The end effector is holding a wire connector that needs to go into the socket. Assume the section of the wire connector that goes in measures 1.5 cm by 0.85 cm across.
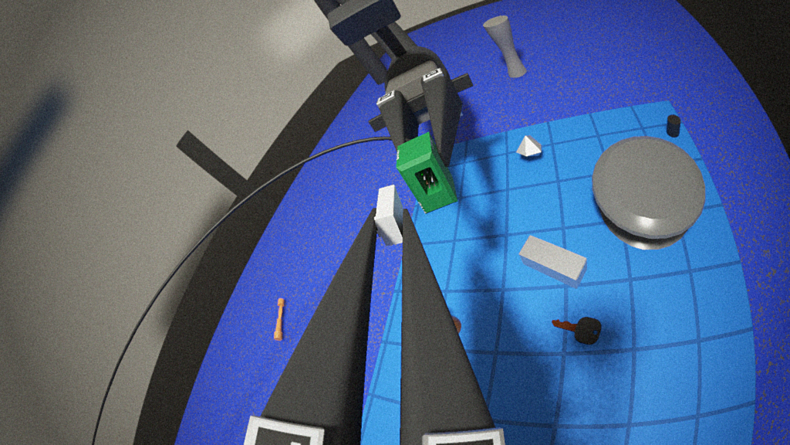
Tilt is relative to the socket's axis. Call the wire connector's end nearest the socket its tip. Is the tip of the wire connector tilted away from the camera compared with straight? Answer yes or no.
yes
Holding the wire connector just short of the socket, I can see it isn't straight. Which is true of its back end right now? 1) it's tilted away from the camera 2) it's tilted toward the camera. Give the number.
2
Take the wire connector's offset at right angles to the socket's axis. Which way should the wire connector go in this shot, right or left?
It should go right.
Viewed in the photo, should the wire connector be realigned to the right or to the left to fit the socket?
Right
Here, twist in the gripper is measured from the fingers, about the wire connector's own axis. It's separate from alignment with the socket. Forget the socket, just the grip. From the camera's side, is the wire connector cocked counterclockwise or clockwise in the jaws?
counterclockwise
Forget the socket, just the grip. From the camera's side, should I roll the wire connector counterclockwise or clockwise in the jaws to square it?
clockwise
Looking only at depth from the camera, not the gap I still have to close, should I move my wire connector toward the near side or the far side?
Toward the near side.
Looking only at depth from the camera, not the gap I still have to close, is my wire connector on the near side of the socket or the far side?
It's on the far side.
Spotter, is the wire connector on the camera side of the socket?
No
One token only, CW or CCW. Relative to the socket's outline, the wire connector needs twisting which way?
CCW
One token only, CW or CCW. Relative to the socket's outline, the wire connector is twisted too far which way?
CW
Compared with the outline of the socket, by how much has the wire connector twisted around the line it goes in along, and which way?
Clockwise, 11°.
